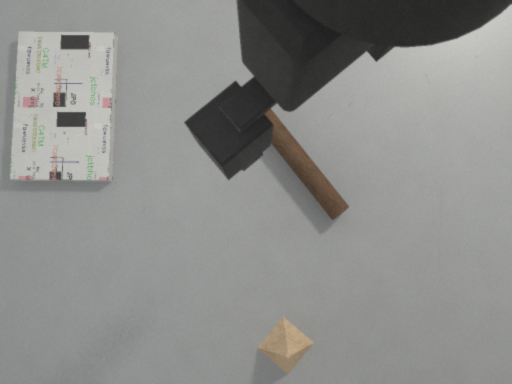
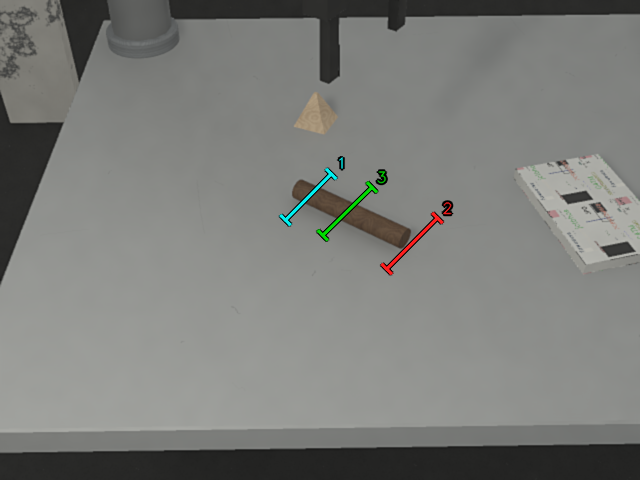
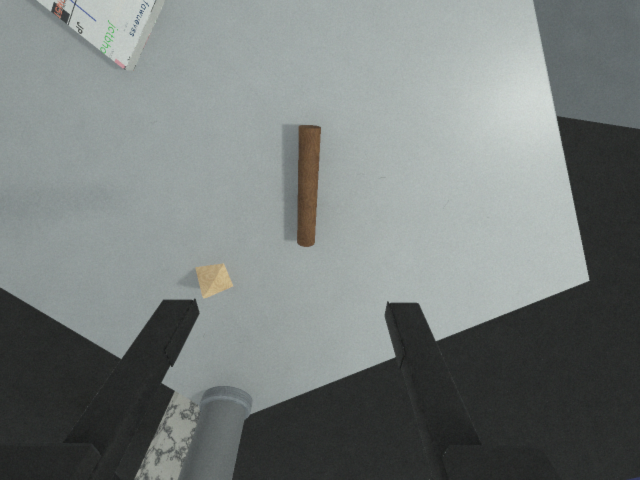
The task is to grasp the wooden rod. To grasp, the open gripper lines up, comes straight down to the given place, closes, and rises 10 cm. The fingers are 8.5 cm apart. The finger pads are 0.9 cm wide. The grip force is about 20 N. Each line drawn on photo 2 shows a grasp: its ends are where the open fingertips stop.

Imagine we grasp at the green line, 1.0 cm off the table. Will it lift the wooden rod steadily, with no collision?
Yes.
